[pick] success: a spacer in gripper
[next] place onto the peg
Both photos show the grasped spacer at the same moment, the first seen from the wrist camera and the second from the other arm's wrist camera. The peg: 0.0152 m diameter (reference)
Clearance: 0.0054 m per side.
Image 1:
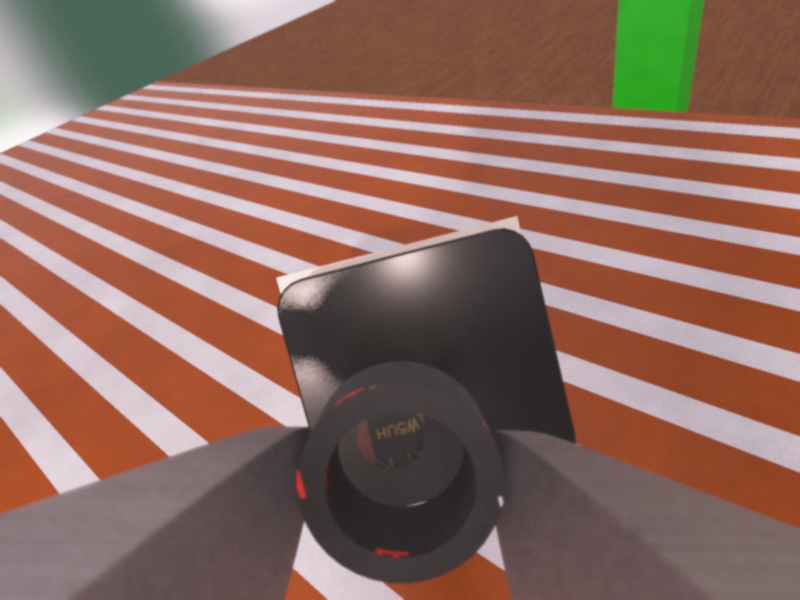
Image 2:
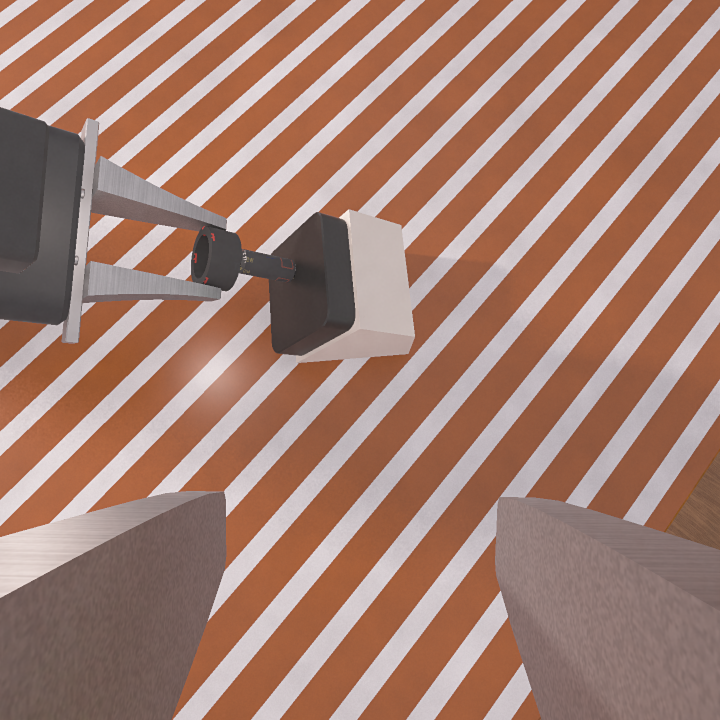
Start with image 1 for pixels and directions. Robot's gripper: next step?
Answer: It's lined up and straight, so guide it straight on.
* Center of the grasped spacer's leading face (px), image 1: [401, 446]
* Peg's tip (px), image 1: [391, 439]
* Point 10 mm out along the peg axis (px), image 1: [389, 458]
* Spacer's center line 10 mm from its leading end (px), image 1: [400, 466]
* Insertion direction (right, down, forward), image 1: [0.01, -0.09, 1.00]
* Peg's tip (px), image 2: [238, 260]
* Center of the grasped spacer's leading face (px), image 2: [230, 262]
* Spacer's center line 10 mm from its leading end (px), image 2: [214, 259]
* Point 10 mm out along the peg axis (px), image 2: [222, 257]
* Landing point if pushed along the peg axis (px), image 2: [238, 264]
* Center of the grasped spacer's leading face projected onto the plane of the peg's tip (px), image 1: [401, 436]
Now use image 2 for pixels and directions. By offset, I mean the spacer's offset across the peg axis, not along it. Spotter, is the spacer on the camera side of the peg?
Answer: Yes
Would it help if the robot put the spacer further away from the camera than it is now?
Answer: Yes
